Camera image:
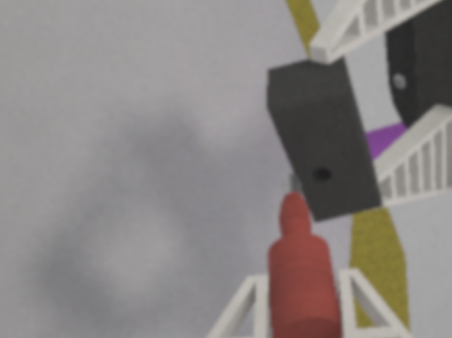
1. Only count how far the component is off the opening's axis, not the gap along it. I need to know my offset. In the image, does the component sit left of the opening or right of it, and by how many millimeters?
Left of it, 7.1 mm

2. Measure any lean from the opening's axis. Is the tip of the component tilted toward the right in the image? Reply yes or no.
no

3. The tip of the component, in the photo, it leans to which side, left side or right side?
left

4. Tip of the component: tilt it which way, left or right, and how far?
3° to the right
